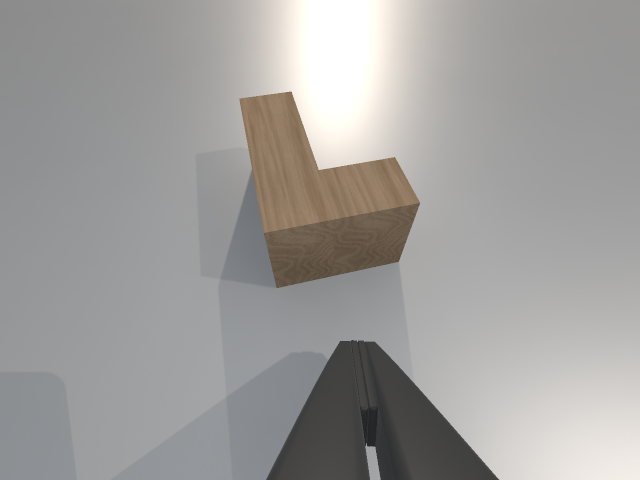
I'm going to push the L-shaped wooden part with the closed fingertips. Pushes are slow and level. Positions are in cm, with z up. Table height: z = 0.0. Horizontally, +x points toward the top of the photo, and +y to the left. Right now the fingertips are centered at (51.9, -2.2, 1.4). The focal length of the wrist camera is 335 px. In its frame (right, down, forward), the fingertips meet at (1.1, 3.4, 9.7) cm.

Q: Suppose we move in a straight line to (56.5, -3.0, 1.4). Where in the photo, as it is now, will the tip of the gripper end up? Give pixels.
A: (371, 229)

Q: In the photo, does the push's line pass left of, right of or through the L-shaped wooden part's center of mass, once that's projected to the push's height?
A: Right of it

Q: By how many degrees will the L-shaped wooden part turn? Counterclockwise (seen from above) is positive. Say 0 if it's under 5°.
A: 12

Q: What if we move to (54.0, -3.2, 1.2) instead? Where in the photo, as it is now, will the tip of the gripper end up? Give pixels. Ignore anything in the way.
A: (382, 292)

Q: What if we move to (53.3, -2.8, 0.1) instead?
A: (368, 325)

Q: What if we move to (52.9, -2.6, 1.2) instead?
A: (368, 326)

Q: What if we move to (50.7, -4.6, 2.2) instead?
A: (460, 394)
